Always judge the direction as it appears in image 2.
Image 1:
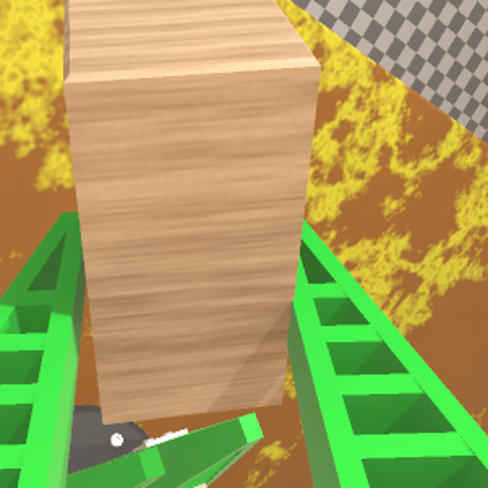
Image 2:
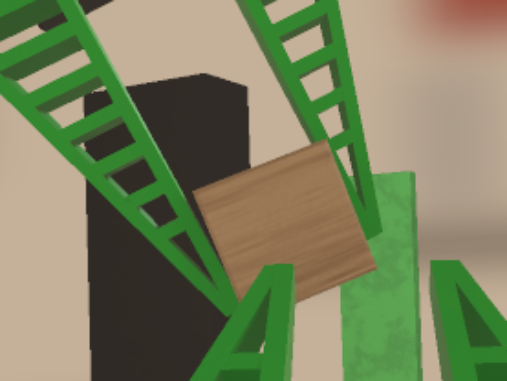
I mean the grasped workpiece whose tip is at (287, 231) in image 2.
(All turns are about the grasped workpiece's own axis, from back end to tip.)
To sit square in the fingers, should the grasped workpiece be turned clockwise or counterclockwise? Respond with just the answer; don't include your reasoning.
Counterclockwise
